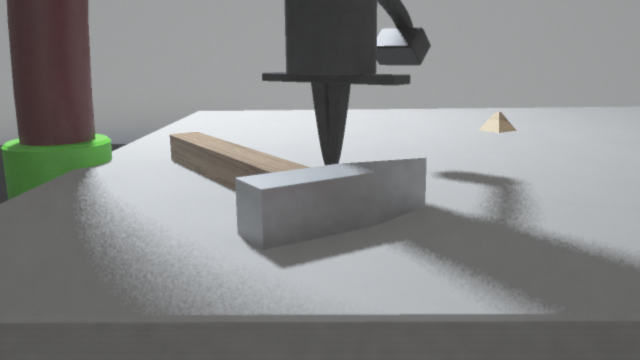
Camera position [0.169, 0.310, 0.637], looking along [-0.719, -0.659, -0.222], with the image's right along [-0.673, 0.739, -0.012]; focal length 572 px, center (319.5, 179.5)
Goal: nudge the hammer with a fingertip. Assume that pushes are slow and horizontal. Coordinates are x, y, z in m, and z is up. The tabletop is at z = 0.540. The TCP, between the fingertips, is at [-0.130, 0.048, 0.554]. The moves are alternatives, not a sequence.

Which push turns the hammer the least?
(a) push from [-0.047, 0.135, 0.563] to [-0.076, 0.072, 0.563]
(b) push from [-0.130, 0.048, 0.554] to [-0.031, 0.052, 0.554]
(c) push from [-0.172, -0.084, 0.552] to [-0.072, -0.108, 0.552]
(a)

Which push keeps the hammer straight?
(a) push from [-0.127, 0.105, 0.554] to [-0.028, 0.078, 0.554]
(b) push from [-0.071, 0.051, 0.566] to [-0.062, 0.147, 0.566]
(b)

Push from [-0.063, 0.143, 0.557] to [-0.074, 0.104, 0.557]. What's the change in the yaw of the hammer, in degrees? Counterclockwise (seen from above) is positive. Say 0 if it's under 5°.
13

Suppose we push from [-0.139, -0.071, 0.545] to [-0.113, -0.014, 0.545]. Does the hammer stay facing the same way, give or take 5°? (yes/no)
yes

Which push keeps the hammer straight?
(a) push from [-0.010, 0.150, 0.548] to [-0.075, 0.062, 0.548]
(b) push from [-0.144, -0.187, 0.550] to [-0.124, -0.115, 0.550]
(b)

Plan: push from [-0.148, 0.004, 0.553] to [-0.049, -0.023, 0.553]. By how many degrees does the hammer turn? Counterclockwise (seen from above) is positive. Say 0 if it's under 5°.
31
